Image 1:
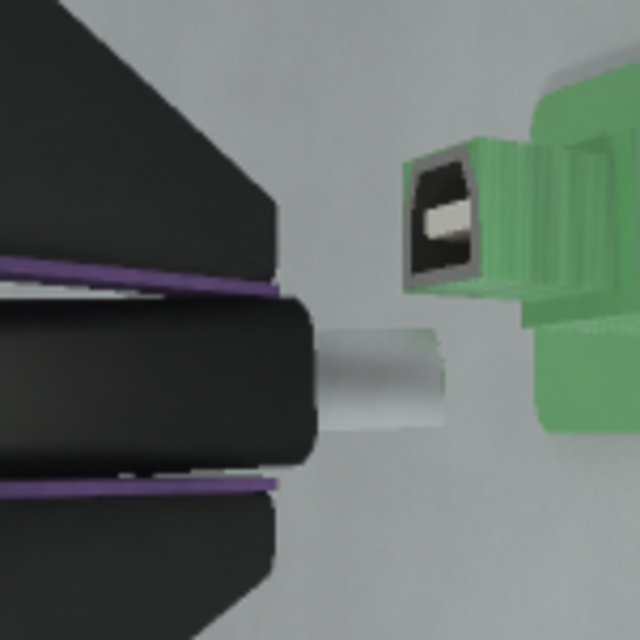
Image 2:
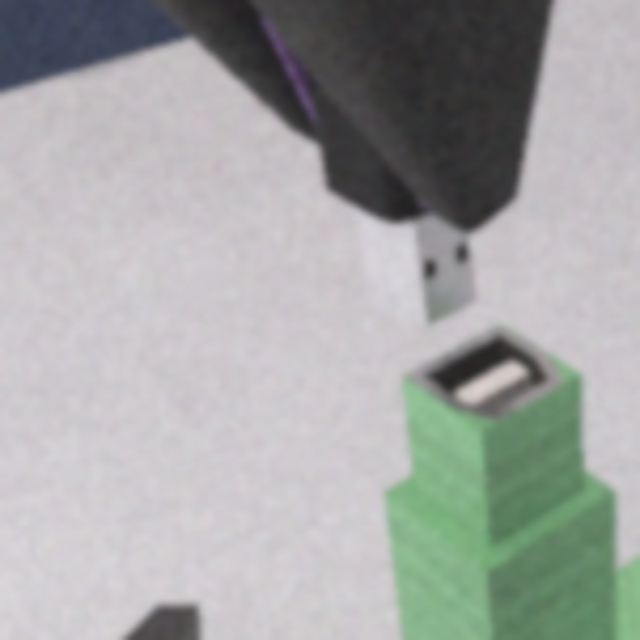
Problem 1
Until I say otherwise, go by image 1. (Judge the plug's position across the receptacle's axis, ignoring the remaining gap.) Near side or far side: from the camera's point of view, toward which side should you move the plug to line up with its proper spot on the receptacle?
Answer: Near side
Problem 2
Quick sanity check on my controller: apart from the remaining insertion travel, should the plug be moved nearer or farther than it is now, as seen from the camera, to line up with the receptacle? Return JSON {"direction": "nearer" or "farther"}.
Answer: {"direction": "nearer"}
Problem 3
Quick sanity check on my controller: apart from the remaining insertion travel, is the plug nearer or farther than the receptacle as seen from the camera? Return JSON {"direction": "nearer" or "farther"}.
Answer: {"direction": "farther"}
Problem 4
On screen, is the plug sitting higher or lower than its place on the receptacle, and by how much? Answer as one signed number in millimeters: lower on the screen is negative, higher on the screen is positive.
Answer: -12.4 mm
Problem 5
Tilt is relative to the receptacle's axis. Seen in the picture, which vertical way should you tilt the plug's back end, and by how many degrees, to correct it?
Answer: Up, 3°
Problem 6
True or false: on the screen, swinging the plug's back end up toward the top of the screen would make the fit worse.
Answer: False
